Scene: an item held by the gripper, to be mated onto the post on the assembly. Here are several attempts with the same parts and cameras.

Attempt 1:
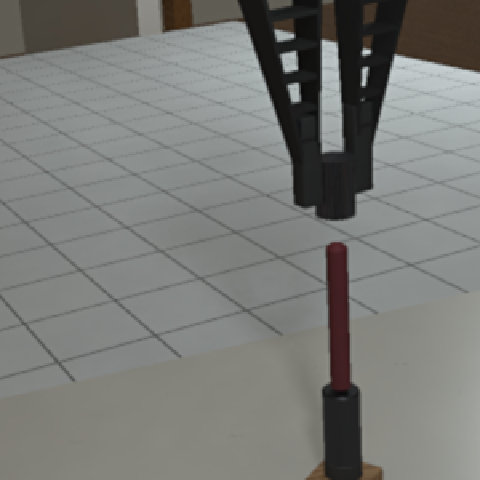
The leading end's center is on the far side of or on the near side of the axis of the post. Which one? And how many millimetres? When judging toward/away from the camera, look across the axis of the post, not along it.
0.0 mm
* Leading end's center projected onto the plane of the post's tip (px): (336, 243)

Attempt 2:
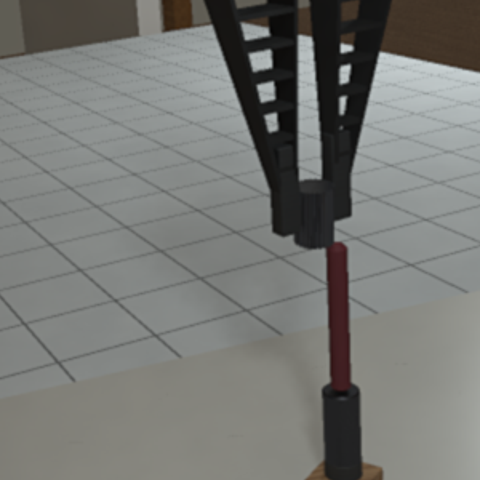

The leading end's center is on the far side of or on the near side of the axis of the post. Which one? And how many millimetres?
Near side, 2.6 mm
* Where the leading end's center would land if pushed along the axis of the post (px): (314, 246)

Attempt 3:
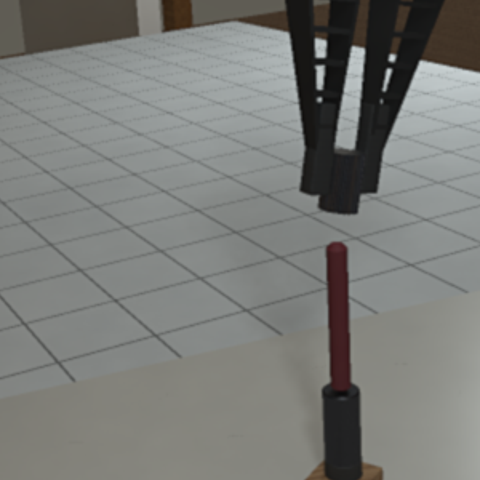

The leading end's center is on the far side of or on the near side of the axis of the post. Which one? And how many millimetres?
Far side, 1.6 mm
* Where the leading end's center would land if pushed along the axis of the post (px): (338, 241)

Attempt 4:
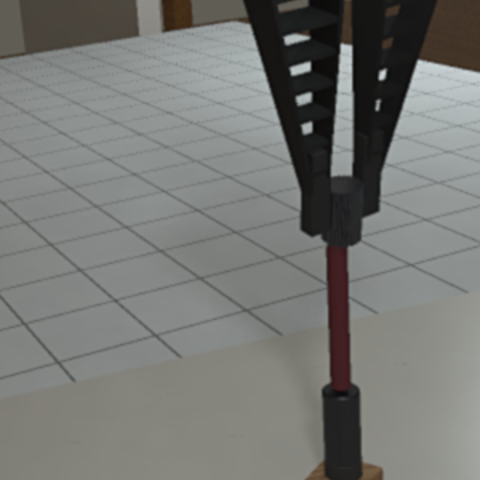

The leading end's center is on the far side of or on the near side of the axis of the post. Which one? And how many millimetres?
Near side, 1.0 mm
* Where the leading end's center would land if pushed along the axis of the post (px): (341, 244)

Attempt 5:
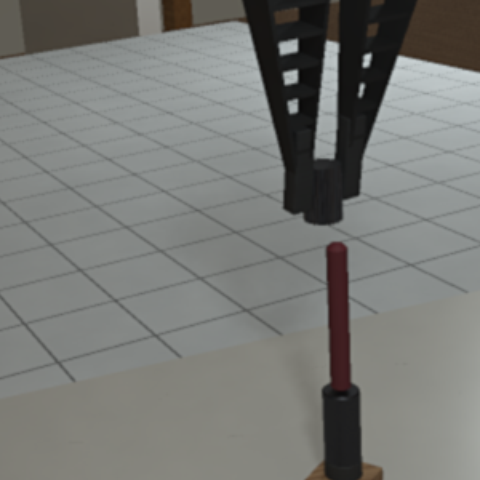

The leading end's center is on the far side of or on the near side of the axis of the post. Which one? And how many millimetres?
Far side, 11.9 mm
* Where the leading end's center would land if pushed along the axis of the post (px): (323, 232)

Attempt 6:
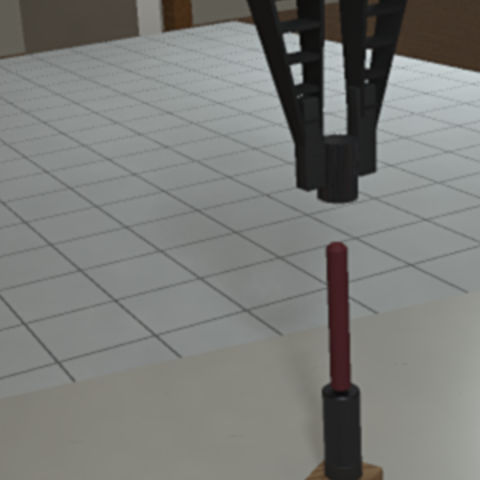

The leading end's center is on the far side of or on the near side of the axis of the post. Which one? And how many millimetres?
Near side, 2.0 mm
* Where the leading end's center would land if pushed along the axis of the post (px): (338, 245)

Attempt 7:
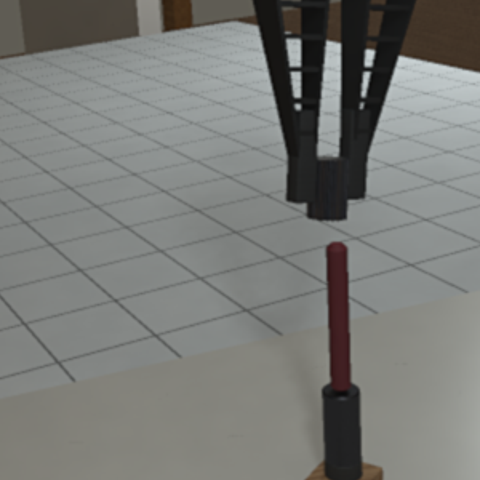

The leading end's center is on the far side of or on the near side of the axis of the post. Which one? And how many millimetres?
Near side, 2.5 mm
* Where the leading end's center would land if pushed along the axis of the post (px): (327, 246)

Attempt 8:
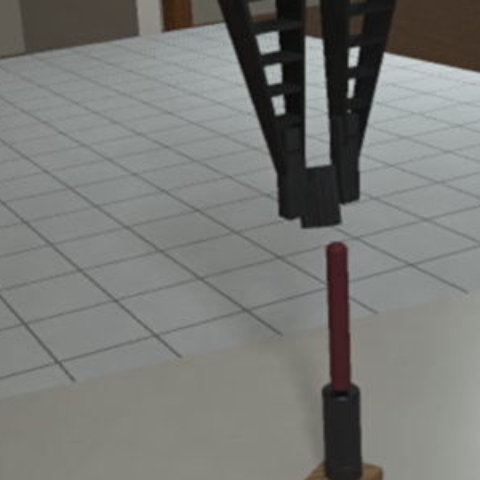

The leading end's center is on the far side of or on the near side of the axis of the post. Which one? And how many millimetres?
Near side, 3.6 mm
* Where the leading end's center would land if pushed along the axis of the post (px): (322, 247)
